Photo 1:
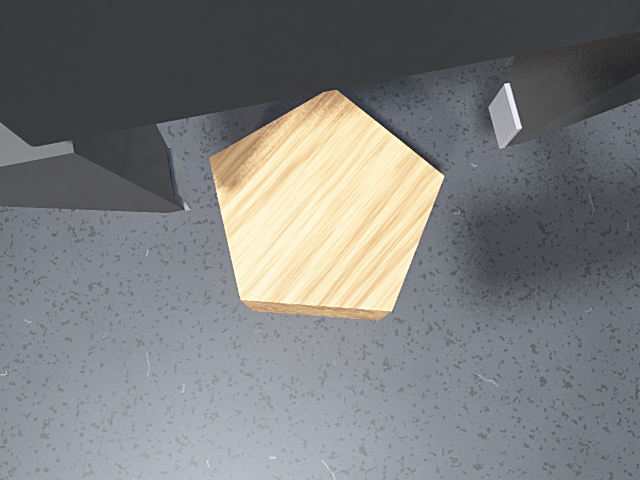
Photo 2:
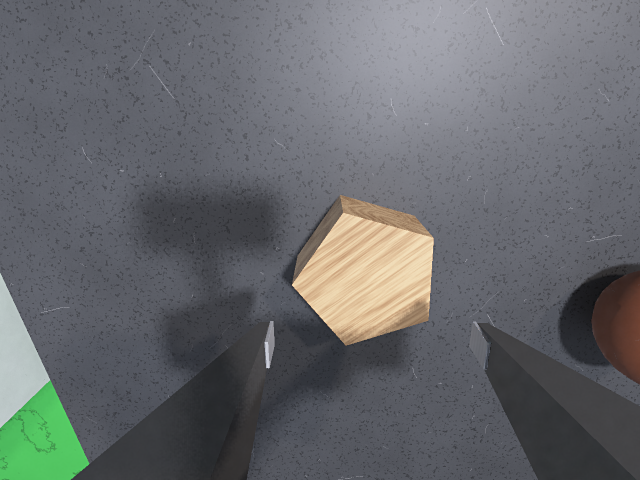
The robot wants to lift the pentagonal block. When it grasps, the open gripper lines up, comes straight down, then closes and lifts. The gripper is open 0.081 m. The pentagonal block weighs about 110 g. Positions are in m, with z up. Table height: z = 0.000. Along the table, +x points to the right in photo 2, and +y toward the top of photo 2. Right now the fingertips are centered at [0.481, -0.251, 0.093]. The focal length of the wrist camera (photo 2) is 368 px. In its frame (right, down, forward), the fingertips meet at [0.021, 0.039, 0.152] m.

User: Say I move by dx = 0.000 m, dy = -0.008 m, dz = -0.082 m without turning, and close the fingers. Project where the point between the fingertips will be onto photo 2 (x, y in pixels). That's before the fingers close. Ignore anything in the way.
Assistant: [356, 270]

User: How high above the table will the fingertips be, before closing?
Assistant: 0.011 m

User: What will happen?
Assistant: It's held firmly, and lifts cleanly.

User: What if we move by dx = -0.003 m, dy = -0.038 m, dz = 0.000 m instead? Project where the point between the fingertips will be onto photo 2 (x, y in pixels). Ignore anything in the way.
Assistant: [360, 406]

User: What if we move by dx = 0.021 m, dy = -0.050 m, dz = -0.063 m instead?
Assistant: [391, 345]

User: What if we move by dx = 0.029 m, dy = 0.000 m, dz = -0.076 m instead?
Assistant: [405, 263]

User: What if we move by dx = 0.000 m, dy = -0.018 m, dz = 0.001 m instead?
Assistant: [370, 371]

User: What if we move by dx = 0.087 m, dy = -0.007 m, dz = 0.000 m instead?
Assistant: [581, 348]

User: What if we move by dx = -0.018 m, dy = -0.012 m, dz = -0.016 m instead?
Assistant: [328, 335]

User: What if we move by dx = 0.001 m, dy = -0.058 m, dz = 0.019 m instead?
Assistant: [372, 479]

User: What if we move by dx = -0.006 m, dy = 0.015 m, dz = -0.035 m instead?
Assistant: [352, 267]
